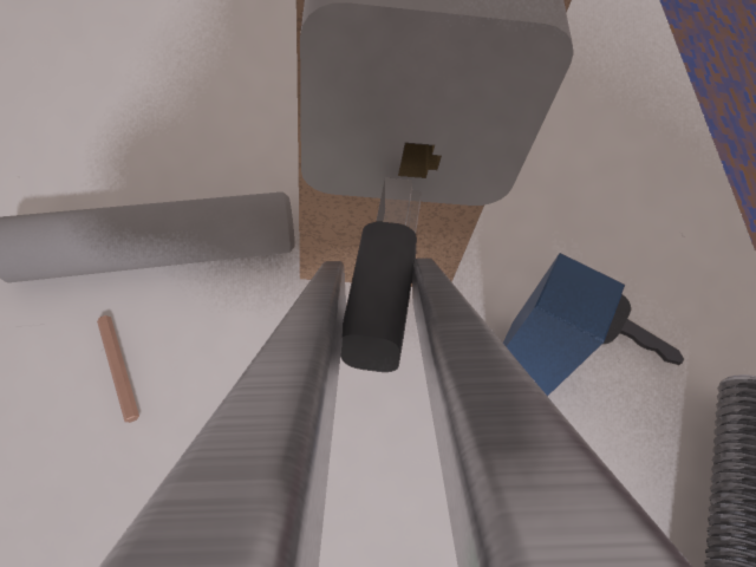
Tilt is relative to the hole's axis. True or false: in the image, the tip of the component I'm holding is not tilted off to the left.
True
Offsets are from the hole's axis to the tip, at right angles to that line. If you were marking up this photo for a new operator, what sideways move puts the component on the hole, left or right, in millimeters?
Right, 4.2 mm
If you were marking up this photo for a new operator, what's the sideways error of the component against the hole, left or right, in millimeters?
Left, 4.2 mm
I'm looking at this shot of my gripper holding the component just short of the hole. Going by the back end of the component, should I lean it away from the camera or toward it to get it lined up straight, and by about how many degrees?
Away from the camera, 5°
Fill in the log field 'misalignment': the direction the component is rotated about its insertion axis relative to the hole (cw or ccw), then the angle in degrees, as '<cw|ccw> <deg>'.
ccw 7
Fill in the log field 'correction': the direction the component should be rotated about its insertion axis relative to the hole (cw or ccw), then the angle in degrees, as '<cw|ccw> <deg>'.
cw 7
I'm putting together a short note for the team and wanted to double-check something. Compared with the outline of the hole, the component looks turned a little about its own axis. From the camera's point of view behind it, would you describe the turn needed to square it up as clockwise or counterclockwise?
Clockwise
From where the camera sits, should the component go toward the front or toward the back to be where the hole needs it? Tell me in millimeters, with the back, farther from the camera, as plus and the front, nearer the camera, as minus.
-7.6 mm
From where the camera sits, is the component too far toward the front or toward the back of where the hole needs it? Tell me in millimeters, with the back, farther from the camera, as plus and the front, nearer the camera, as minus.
+7.6 mm
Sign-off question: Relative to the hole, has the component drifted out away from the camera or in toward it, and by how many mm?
Out away from the camera, 7.6 mm
